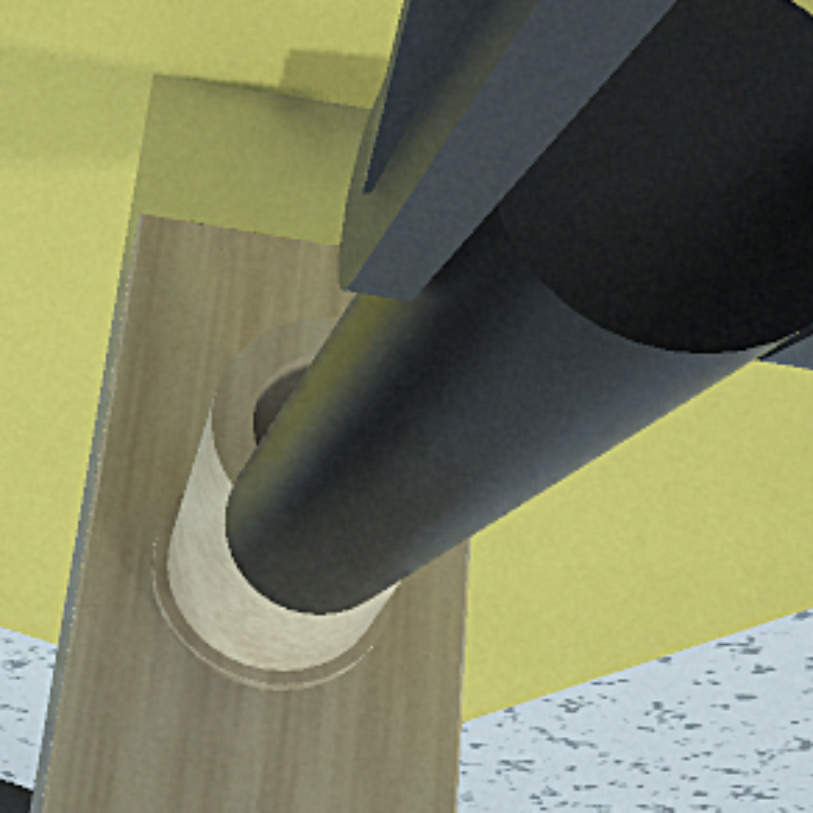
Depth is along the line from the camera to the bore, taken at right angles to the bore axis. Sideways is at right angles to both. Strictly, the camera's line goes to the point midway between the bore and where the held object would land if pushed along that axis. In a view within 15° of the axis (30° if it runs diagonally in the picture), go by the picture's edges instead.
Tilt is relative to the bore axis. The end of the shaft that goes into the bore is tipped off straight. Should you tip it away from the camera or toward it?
toward
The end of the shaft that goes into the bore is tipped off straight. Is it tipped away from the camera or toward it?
away
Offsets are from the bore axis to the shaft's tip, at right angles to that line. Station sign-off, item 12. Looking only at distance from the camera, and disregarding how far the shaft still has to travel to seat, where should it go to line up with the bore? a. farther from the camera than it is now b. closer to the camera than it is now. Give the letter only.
a
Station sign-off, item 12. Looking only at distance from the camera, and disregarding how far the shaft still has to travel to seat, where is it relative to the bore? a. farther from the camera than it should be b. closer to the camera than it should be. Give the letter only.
b
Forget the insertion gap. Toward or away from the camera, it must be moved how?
Away from the camera
